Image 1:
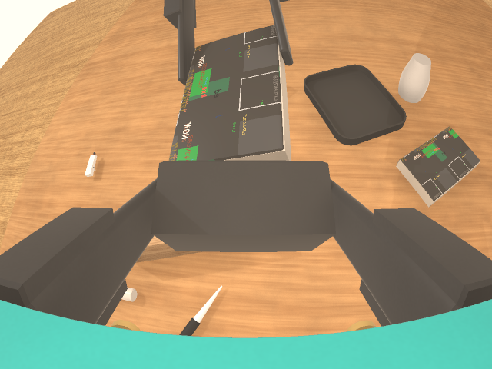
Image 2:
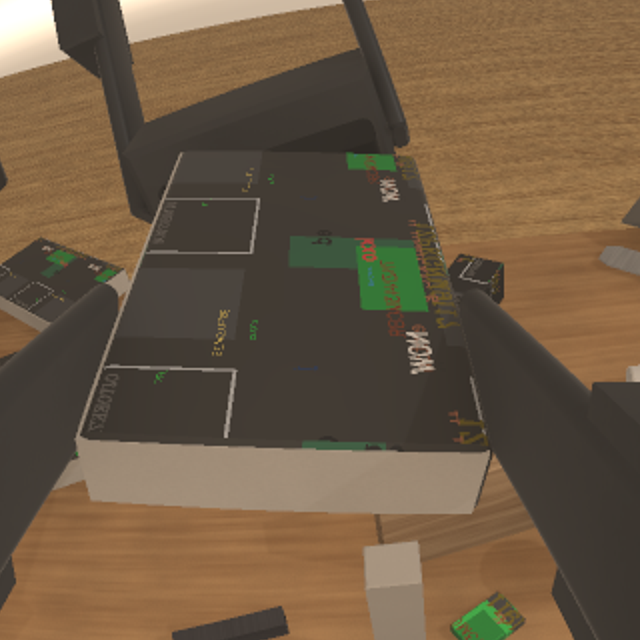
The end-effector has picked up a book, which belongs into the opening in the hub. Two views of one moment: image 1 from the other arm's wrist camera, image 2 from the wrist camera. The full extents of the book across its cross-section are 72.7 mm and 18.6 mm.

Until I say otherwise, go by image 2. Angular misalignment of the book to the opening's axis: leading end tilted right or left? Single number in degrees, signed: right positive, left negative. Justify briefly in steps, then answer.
Leading end at (297, 177)
50 mm back along its center line: (294, 261)
If it were straight, that would be at (296, 247)
The difference has a component of 1.6 px left
At about 3.97 px/mm, that's 1.6 / 3.97 = 0.4 mm
Its tail end leans asin(0.4 / 50) = 0° that way
So: 0

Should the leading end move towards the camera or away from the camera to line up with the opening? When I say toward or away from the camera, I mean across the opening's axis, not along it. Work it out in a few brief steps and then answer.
Image 2: leading end at (297, 177), opening at (269, 178)
Image 1: leading end at (226, 168), opening at (242, 177)
Let g be the gap along the axis, d the offset away from image 2's camera, and s the offset to the right in image 2
s ≈ 8.8 mm
In image 2 it looks -1.2 mm out along the axis: 0.35 g + 0.93 d - 0.05 s = -1.2
In image 1 it looks 5.6 mm out along the axis: 0.91 g - 0.37 d - 0.16 s = 5.6
Solving: g = 6.4 mm, d = -3.2 mm
So: away

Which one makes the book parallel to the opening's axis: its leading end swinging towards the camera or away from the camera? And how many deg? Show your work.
If it were straight, the book would be seen about 20° from end-on
It's seen about 25° from end-on
Its tail end leans 25 - 20 = 5° away from the camera, so its leading end points towards the camera
So: away, 5°

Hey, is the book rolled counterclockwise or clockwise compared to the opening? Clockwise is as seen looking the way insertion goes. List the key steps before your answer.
Across its leading end, its midline runs from (183, 176) to (412, 181)
Matched to the opening, that would run from (192, 211) to (408, 145)
So it's rolled about 20° clockwise
So: clockwise

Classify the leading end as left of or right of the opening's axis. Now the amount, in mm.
right, 8.8 mm

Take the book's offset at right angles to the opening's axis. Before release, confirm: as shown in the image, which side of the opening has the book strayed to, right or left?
Right
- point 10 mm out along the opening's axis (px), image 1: (242, 162)
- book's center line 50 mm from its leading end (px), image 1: (231, 103)
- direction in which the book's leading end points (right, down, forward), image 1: [-0.04, 0.90, -0.43]
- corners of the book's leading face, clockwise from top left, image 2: (182, 152), (414, 157), (409, 205), (185, 200)
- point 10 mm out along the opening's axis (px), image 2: (268, 189)
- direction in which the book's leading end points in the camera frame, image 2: [0.07, -0.63, 0.77]
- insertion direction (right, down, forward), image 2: [0.05, -0.57, 0.82]
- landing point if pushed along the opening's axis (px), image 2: (297, 170)
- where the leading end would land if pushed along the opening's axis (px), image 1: (225, 178)

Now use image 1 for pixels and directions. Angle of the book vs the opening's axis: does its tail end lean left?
no

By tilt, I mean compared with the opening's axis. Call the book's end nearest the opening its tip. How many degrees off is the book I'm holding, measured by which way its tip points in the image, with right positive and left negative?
-2°

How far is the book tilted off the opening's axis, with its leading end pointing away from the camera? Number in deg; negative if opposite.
-4

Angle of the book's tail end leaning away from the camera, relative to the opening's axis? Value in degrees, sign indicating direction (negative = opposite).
4
